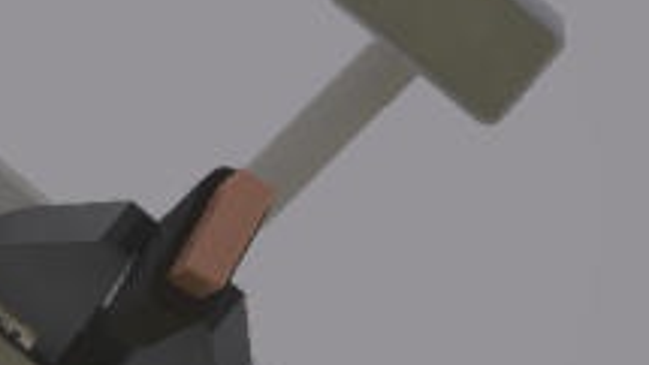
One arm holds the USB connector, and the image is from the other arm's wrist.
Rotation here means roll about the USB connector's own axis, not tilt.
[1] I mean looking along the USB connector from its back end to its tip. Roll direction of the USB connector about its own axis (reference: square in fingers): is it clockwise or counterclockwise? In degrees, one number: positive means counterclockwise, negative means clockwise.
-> -10

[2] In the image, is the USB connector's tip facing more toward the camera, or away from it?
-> toward

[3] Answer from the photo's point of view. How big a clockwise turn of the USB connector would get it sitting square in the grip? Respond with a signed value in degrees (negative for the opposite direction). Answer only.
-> 10

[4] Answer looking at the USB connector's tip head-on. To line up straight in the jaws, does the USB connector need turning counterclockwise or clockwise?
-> clockwise

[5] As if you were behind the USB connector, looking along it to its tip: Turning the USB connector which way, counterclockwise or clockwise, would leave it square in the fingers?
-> counterclockwise
